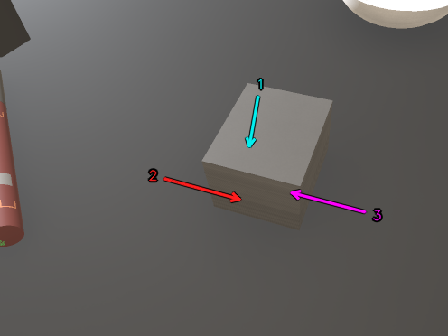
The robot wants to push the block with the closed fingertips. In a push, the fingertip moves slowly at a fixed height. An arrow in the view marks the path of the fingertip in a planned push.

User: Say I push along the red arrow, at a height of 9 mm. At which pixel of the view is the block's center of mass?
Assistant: (272, 154)

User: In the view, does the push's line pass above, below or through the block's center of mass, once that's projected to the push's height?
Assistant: Below it

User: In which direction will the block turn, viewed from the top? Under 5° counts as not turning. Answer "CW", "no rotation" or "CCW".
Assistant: CCW
